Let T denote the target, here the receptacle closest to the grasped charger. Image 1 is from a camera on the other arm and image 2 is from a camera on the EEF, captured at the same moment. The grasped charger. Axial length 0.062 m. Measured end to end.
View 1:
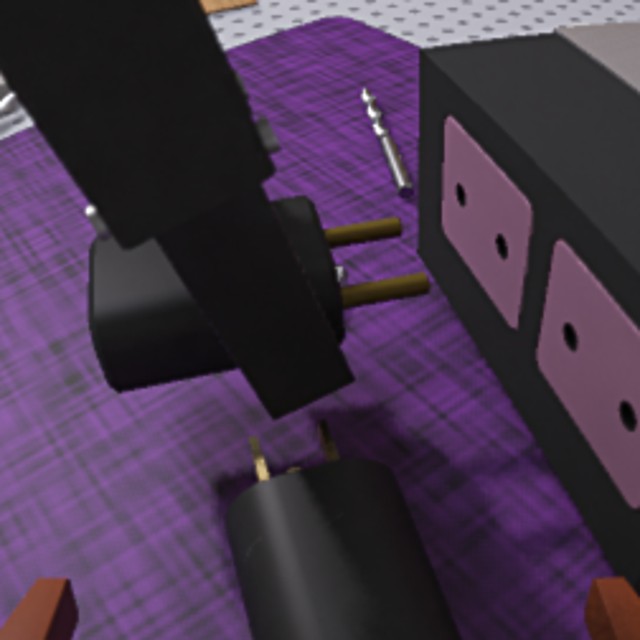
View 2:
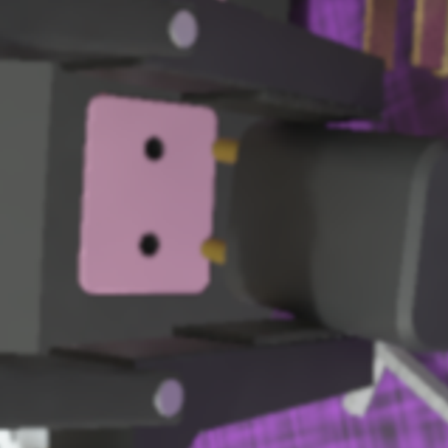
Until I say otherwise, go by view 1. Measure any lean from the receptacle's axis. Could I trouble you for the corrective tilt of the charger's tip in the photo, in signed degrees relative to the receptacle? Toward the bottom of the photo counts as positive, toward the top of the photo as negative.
-3°

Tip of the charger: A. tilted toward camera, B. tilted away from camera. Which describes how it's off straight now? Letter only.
A

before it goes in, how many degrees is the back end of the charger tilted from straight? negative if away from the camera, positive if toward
-4°

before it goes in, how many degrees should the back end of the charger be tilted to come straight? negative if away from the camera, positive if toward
+4°

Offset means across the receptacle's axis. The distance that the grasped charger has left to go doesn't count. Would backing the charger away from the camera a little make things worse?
Yes

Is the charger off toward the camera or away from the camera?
away from the camera

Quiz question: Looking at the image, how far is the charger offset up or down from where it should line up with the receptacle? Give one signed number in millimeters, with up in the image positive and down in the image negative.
-3.6 mm

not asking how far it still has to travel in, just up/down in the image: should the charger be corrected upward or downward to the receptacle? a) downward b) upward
b

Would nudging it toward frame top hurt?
No
